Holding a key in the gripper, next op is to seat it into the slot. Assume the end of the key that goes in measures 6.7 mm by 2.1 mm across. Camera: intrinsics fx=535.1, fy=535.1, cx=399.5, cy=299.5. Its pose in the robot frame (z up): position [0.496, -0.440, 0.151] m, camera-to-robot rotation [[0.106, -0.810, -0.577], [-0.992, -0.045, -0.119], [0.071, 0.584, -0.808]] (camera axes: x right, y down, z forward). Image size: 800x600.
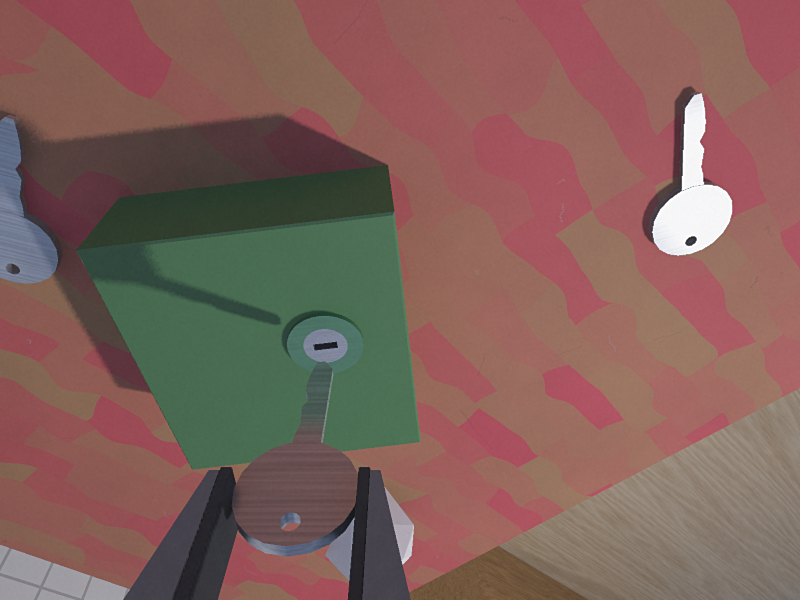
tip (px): [321, 364]
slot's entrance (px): [325, 346]
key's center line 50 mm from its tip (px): [290, 531]
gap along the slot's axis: 11 mm
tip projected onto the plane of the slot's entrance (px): [323, 339]
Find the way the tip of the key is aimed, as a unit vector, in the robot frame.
[-0.06, -0.07, -1.00]
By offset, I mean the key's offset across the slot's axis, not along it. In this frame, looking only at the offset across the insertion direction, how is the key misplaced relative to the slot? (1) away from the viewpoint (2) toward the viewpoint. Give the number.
2
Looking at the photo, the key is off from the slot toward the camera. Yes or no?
Yes
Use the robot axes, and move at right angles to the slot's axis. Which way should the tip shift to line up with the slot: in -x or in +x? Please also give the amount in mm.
-x, 3 mm
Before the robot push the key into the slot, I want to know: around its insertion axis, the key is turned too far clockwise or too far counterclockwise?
Too far clockwise
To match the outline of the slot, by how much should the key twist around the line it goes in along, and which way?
Anticlockwise, 6°.
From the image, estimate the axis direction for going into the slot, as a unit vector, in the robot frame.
[0.00, 0.00, -1.00]
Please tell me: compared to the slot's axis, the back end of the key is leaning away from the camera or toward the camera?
toward
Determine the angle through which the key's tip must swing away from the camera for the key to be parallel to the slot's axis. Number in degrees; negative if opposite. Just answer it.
-3
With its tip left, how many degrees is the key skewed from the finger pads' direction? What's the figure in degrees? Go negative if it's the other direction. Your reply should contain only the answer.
0
